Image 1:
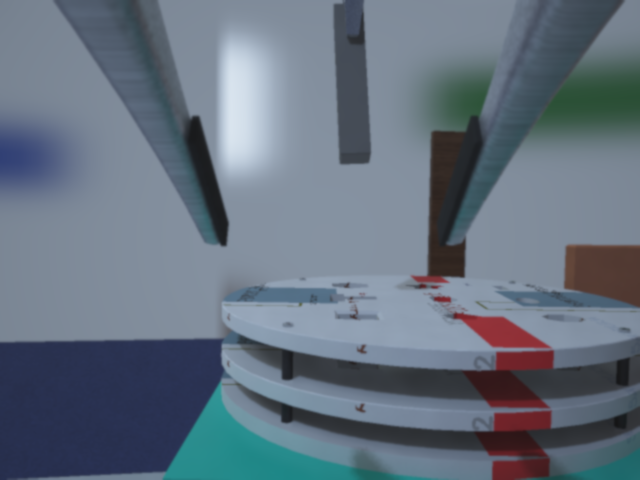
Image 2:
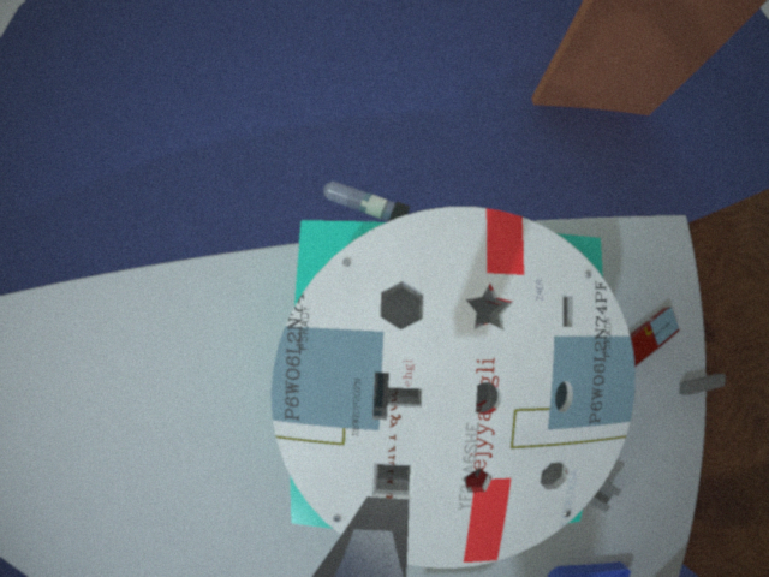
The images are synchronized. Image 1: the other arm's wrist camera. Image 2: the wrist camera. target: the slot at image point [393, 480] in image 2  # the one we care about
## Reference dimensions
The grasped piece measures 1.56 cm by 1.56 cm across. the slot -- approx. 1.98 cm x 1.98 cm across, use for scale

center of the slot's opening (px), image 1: (358, 314)
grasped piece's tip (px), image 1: (355, 159)
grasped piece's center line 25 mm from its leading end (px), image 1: (352, 113)
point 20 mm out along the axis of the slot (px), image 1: (359, 273)
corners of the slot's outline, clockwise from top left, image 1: (337, 310), (377, 311), (380, 319), (338, 318)
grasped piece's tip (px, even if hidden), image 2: (387, 516)
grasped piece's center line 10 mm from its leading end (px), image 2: (385, 523)
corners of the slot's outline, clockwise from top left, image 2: (376, 464), (411, 466), (409, 496), (375, 494)
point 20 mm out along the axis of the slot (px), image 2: (392, 495)
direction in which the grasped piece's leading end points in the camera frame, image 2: [0.07, 0.37, 0.93]
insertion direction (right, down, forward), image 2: [0.03, 0.11, 0.99]
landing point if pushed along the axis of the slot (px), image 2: (390, 452)
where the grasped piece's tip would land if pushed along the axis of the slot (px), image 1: (352, 308)
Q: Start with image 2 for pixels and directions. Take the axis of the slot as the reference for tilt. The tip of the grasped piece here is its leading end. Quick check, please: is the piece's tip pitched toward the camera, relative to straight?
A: No
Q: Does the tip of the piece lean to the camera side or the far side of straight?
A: It leans to the far side, by 15°.
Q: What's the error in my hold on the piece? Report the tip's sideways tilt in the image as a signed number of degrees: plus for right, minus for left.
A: 3°
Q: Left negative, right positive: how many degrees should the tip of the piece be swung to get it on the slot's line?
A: -3°
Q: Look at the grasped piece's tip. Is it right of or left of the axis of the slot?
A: left
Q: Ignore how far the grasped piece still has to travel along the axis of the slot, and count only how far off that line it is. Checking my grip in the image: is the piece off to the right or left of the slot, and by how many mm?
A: Left, 2 mm
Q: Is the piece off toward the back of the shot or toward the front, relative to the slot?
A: Toward the front
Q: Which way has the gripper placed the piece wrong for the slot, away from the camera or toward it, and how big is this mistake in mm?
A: Toward the camera, 18 mm.
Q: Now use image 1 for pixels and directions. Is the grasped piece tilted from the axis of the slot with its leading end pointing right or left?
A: right
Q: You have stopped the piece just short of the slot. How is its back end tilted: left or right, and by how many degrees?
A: Left, 4°
